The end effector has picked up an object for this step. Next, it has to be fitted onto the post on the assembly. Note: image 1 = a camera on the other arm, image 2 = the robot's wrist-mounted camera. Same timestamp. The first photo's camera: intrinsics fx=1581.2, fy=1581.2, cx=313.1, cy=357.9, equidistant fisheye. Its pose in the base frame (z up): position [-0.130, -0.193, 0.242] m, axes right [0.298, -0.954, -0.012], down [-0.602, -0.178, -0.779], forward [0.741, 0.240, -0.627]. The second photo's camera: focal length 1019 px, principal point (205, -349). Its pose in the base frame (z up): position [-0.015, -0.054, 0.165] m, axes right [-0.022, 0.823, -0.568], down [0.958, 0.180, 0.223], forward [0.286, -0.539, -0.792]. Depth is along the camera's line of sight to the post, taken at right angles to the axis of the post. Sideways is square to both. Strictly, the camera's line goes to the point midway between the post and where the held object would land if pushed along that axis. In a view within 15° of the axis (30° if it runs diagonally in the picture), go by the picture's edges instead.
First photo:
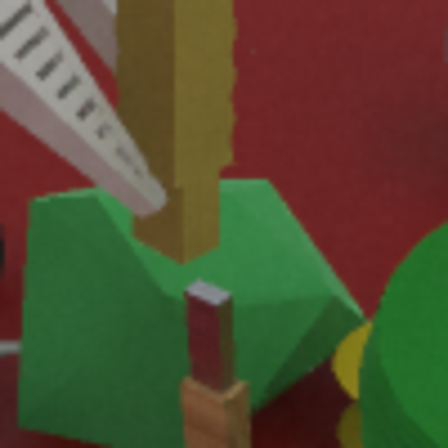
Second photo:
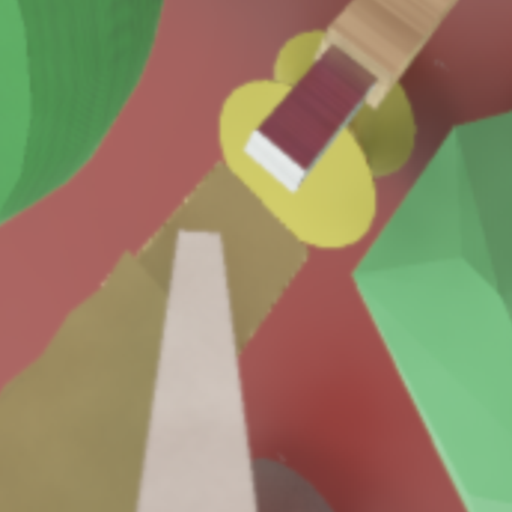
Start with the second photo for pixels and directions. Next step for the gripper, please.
Swing the object's tail end 5° closer to the camera, pivoting on its leading end. Roll it 8° counterclockwise, as seen from its tail end. Shift the object 2.3 mm left and 4.7 mm farther from the camera. Then guide it straight on.
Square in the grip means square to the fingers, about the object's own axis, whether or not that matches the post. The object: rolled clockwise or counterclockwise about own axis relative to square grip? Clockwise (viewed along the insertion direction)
clockwise
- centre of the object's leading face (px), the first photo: (175, 242)
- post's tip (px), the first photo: (207, 292)
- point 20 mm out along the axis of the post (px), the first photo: (201, 199)
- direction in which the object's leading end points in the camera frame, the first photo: [-0.04, 0.81, 0.58]
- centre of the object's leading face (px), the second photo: (250, 222)
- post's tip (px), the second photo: (274, 161)
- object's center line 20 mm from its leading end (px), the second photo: (135, 368)
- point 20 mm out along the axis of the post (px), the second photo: (180, 274)
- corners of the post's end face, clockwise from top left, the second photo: (254, 129), (304, 172), (294, 192), (245, 150)
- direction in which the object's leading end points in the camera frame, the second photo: [0.59, -0.29, 0.75]
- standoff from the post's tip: 12.3 mm
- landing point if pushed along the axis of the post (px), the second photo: (304, 155)
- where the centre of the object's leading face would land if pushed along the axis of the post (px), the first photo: (180, 298)
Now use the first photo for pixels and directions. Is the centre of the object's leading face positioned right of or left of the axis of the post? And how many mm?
5.1 mm left
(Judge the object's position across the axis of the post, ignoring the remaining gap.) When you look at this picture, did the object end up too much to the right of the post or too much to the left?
left
